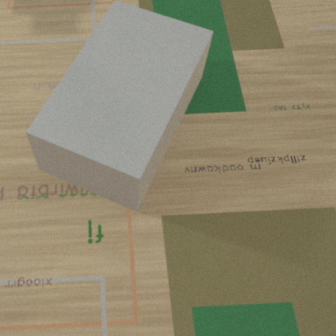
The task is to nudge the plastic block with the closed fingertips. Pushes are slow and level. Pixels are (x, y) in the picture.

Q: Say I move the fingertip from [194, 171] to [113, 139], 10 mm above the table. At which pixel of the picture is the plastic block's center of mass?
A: [125, 101]

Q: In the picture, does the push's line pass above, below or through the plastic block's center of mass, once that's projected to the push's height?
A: Below it

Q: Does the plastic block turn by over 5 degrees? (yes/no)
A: yes
